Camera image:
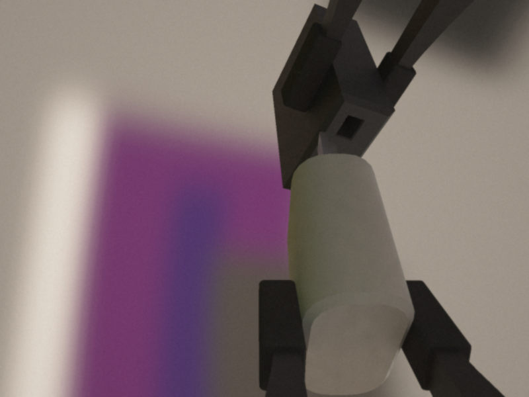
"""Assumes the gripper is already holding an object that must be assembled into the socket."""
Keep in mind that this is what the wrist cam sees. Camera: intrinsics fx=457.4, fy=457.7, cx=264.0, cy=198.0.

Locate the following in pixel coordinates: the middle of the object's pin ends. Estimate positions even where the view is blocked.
x=321, y=169
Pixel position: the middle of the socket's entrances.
x=331, y=154
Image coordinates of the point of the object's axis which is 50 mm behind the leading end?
x=343, y=308
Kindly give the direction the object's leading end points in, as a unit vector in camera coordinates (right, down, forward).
[-0.01, -0.68, 0.73]
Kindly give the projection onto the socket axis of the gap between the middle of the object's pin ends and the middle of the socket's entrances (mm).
4.1 mm
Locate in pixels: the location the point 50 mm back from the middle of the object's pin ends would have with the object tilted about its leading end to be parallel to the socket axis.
x=350, y=313
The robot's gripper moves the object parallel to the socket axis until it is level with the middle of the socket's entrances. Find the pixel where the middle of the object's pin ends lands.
x=319, y=160
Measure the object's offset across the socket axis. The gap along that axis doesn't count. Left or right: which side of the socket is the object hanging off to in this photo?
left
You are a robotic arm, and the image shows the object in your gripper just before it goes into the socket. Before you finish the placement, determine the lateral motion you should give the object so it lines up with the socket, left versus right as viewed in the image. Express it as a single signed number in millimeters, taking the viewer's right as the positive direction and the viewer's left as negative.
+4.1 mm
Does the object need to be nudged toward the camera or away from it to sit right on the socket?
Toward it
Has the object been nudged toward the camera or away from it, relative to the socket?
Away from it
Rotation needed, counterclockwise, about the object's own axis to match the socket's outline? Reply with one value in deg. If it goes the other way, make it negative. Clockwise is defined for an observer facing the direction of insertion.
-21
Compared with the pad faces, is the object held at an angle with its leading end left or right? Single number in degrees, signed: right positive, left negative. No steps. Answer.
0
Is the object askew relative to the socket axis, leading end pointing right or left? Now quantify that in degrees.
right, 1°
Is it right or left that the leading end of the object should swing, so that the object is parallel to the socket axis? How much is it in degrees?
left, 1°
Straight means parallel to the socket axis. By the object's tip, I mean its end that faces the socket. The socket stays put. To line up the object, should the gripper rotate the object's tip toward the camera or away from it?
Rotate the tip 3° toward the camera.
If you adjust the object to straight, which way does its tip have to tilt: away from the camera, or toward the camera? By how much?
Toward the camera, 3 degrees
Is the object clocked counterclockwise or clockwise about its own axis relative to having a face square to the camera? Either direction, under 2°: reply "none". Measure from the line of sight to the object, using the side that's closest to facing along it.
clockwise
